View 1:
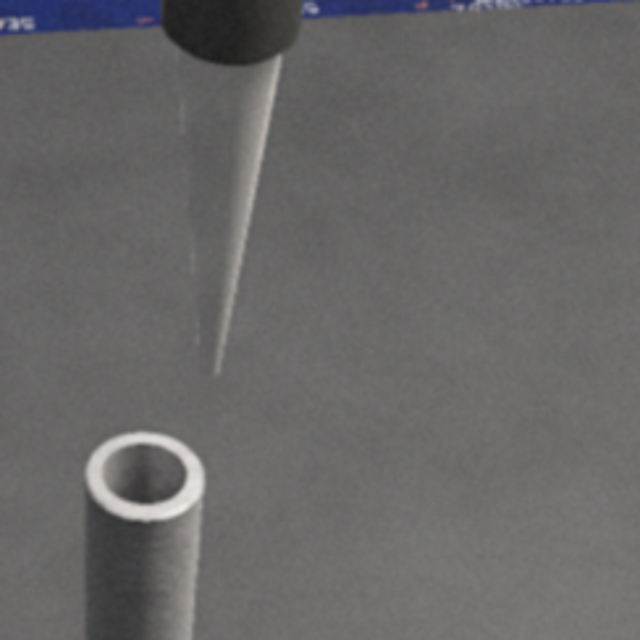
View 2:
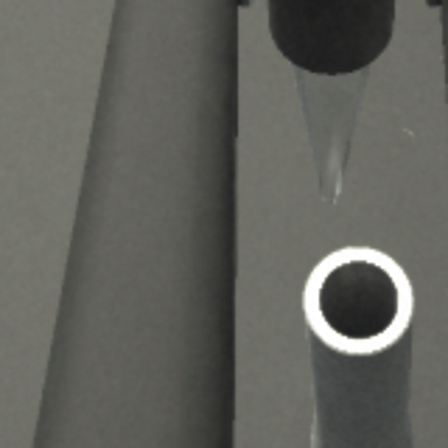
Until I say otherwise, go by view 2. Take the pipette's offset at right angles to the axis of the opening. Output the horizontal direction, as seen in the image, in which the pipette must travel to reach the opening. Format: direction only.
right
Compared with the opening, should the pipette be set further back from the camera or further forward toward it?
Further forward
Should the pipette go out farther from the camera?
No
